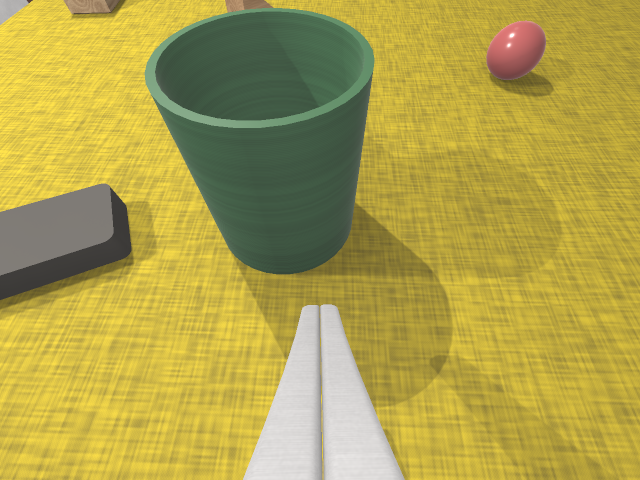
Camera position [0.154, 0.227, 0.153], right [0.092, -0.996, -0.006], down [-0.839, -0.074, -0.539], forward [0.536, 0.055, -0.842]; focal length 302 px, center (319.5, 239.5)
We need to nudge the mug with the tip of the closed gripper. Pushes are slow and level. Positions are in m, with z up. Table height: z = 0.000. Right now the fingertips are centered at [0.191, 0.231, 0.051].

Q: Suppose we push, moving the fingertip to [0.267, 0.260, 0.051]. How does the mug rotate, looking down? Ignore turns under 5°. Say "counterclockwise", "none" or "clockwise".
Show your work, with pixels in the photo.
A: The push goes from [319, 309] to [275, 154].
In the photo, it goes mostly up.
The center of mass is at [273, 161]. Projected to the push's height, it's at [271, 147].
The push's line passes through the center of mass.
Pushing up, through the center of mass, slides it with almost no turn.
Answer: none

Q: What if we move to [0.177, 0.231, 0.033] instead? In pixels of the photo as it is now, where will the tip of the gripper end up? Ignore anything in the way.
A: [316, 360]

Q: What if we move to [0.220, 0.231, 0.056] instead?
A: [326, 233]

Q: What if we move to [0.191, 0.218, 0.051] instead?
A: [357, 313]

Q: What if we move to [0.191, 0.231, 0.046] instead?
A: [319, 314]
